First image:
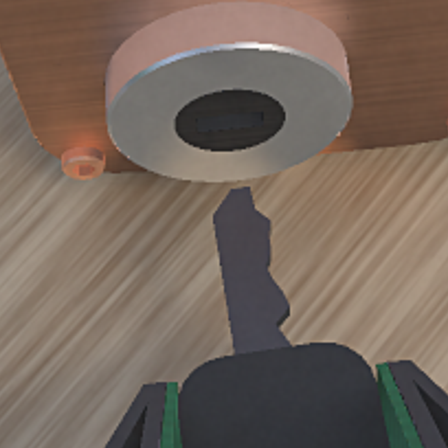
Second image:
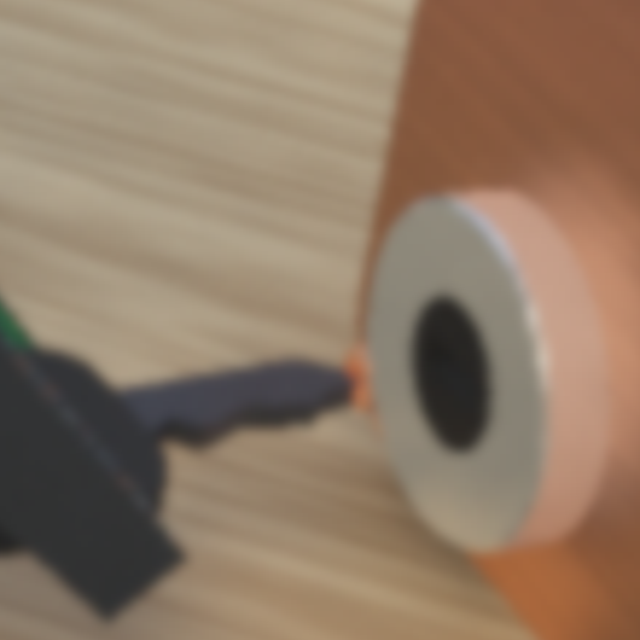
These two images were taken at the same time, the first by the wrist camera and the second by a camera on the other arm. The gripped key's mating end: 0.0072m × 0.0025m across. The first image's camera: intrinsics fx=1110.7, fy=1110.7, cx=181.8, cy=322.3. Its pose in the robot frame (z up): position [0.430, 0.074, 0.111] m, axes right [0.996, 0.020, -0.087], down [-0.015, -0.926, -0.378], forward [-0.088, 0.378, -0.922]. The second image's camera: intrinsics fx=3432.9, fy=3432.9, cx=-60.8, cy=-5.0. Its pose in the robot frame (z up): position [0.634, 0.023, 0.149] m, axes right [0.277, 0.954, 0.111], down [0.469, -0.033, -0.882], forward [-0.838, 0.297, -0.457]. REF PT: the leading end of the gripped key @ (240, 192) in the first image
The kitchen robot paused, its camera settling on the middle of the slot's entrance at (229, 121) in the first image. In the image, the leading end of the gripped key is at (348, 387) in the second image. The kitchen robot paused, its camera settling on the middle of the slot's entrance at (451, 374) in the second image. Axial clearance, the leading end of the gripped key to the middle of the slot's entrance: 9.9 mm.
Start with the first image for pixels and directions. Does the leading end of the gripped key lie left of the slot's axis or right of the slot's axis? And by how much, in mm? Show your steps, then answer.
Tip at (240, 192), slot at (229, 121)
Gap along the axis ≈ 9.9 mm
Pushed straight in, it lands at (233, 119)
Its miss has a component of 4.1 px right
Scale that way ≈ 8.47 px/mm
Offset = 4.1 / 8.47 = 0.5 mm
=> Right, 0.5 mm
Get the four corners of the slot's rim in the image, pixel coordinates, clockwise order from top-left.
(195, 117), (262, 110), (263, 125), (197, 132)
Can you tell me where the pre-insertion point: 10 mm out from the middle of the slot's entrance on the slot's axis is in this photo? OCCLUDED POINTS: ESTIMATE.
(236, 195)
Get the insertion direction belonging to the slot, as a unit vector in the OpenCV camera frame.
[-0.06, -0.92, 0.38]
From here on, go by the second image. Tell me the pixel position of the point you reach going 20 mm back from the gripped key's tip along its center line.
(130, 426)
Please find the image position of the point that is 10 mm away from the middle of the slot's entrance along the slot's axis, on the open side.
(343, 388)
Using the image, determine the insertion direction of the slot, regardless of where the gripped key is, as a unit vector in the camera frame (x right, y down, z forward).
[0.93, -0.07, 0.37]
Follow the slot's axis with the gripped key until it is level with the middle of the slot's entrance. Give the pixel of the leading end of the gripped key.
(454, 374)
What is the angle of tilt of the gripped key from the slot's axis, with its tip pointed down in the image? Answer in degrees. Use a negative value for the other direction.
-2
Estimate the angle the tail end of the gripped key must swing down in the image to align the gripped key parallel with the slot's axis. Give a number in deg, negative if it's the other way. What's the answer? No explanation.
-2
